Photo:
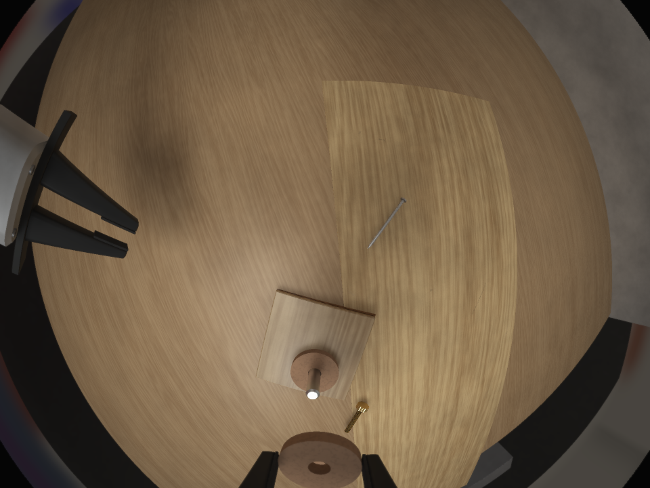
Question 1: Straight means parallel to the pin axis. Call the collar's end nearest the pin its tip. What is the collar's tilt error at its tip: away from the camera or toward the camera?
The tip is off by 4° away from the camera.
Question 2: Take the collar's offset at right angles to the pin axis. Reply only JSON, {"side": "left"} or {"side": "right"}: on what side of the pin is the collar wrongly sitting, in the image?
{"side": "right"}
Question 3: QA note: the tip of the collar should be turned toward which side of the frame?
Left
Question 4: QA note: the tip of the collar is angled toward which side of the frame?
Right
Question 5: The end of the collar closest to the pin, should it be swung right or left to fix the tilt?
It should be swung left.
